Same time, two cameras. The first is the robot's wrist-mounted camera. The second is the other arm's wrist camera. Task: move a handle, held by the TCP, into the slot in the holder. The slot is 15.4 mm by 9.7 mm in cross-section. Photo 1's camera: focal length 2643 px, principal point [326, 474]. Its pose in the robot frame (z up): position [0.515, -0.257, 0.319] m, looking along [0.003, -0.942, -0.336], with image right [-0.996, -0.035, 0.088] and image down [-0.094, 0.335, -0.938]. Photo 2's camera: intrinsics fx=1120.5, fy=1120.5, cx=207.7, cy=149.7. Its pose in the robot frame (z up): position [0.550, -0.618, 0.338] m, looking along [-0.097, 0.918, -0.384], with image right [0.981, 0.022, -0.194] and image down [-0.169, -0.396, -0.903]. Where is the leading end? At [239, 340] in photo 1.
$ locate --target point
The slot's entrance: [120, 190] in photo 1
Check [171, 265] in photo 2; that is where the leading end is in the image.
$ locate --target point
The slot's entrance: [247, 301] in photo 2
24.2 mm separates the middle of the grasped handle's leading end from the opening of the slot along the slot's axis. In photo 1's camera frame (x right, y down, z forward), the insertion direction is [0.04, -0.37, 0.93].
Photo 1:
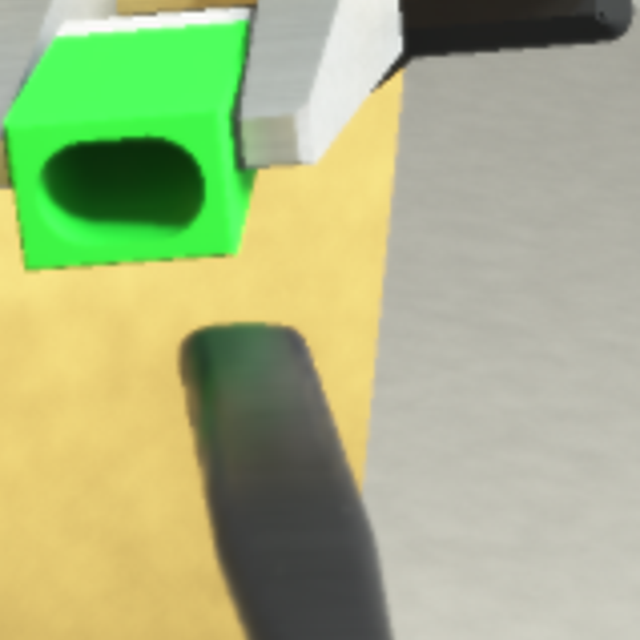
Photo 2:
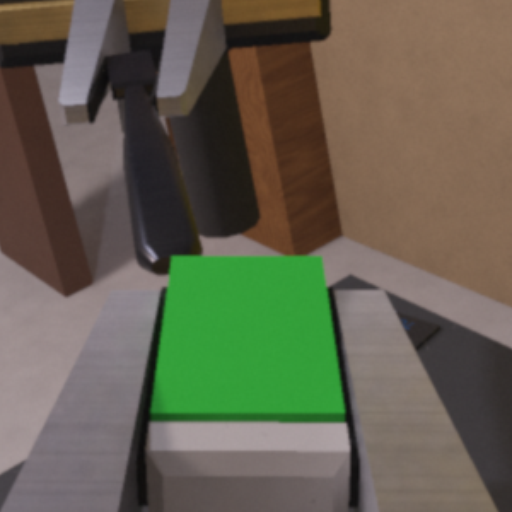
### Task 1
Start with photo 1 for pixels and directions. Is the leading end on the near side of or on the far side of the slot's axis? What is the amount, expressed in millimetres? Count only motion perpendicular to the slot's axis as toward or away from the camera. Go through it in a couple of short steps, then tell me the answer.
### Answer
Photo 1: leading end at [239, 340], slot at [120, 190]
Photo 2: leading end at [171, 265], slot at [247, 301]
Let g be the gap along the axis, d the offset away from photo 1's camera, and s the offset to the right in photo 1
s ≈ 13.4 mm
In photo 1 it looks 7.6 mm out along the axis: 0.29 g + 0.95 d - 0.09 s = 7.6
In photo 2 it looks 5.6 mm out along the axis: 0.48 g - 0.81 d - 0.34 s = 5.6
Solving: g = 24.3 mm, d = 1.9 mm
Answer: 1.9 mm to the far side
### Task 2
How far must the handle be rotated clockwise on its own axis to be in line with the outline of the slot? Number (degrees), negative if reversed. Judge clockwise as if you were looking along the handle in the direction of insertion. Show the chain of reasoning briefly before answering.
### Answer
Across its leading end, its midline runs from [200, 341] to [278, 339]
Matched to the slot, that would run from [200, 345] to [278, 335]
So it's rolled about 6° clockwise
Answer: -6
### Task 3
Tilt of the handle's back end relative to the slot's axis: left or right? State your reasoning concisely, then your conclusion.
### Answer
Leading end at [239, 340]
50 mm back along its center line: [304, 582]
If it were straight, that would be at [186, 592]
The difference has a component of 110.1 px right
At about 15.44 px/mm, that's 110.1 / 15.44 = 7.1 mm
Its back end leans asin(7.1 / 50) = 8° that way, so its leading end points left
Answer: Right
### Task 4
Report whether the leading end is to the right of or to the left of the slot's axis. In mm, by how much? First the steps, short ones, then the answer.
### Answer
Leading end at [239, 340], slot at [120, 190]
Gap along the axis ≈ 24.2 mm
Pushed straight in, it lands at [257, 253]
Its miss has a component of 149.0 px right
Scale that way ≈ 11.1 px/mm
Offset = 149.0 / 11.1 = 13.4 mm
Answer: 13.4 mm right
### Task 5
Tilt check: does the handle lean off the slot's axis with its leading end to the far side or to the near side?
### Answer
Far side
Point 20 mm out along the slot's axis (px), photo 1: [94, 256]
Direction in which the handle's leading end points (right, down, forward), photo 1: [-0.12, -0.36, 0.93]
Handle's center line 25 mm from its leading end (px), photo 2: [158, 202]
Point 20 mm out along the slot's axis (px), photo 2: [246, 237]
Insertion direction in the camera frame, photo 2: [-0.03, 0.36, -0.93]
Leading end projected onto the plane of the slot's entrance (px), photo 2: [161, 346]
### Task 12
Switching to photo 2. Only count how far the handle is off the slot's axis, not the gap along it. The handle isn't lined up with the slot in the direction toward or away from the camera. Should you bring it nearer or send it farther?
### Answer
Nearer
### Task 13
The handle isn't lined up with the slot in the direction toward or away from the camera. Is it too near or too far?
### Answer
Too far
